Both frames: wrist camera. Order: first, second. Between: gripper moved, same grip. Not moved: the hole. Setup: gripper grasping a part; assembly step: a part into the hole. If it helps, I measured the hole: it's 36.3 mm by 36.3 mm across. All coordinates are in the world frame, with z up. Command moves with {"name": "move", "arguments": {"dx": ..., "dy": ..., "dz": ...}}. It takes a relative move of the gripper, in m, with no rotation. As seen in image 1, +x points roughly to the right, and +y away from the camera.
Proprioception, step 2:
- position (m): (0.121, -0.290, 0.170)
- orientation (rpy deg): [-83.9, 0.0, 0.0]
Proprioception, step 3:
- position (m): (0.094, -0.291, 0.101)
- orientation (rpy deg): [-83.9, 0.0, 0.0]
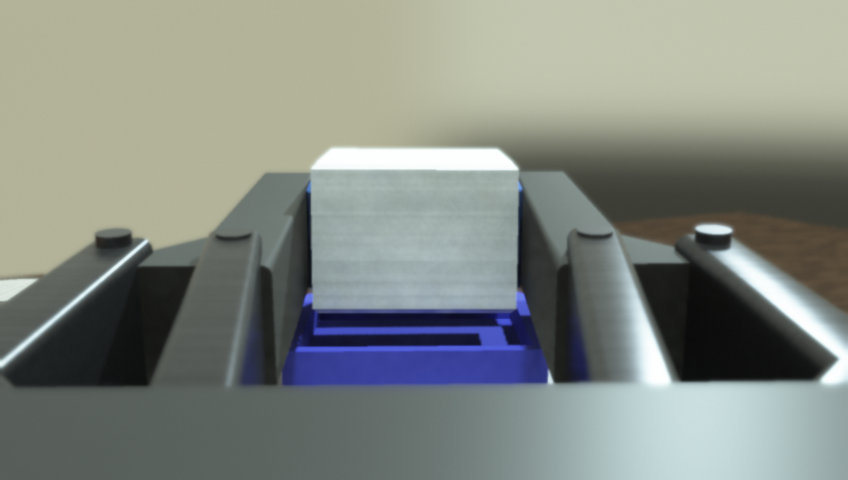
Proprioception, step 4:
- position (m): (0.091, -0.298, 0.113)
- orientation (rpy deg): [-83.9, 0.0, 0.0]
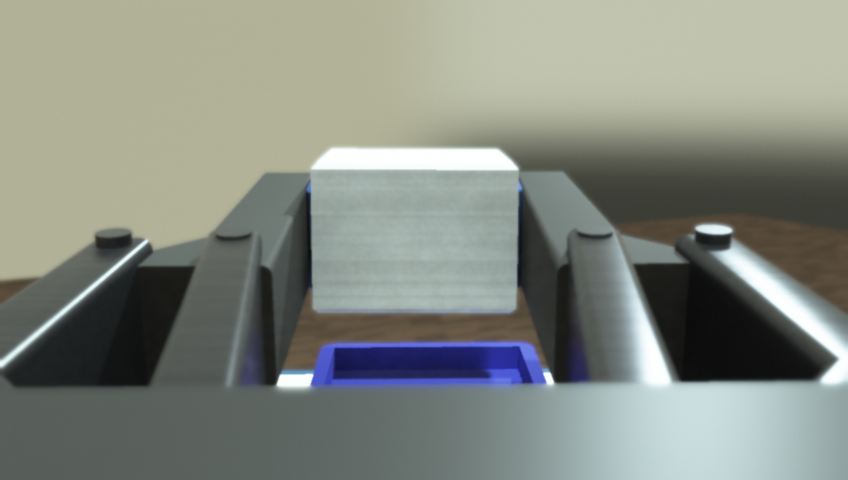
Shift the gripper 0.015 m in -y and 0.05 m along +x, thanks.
{"name": "move", "arguments": {"dx": 0.050, "dy": -0.015, "dz": 0.000}}
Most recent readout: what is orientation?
[-83.9, 0.0, 0.0]
